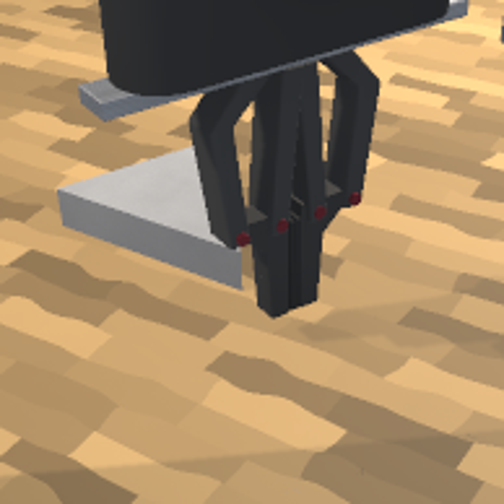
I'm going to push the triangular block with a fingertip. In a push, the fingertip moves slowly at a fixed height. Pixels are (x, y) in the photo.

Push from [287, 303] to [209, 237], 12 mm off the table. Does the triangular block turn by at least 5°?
No
